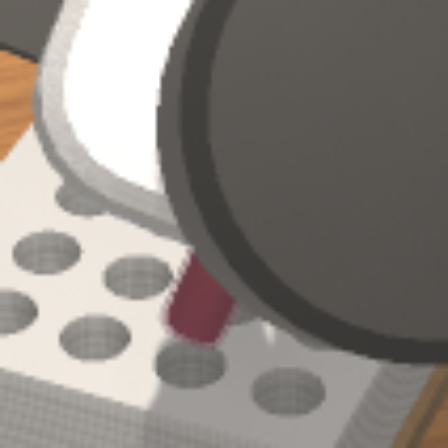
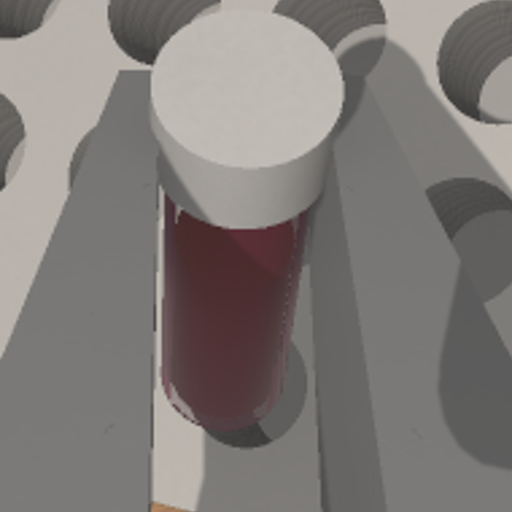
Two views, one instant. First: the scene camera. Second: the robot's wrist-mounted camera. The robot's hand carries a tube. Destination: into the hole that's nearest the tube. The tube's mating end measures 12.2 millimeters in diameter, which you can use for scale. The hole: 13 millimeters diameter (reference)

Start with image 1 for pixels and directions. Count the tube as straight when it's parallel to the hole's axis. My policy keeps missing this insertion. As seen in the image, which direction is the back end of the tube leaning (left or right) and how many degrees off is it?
Right, 23 degrees
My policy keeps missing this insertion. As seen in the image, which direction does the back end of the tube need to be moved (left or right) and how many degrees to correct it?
Left, 23 degrees
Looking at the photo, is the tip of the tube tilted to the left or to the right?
To the left.
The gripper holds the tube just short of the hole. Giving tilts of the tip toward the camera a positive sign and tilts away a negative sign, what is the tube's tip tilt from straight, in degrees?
+20°
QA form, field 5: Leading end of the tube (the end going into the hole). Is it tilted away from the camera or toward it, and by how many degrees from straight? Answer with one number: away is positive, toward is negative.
-20°
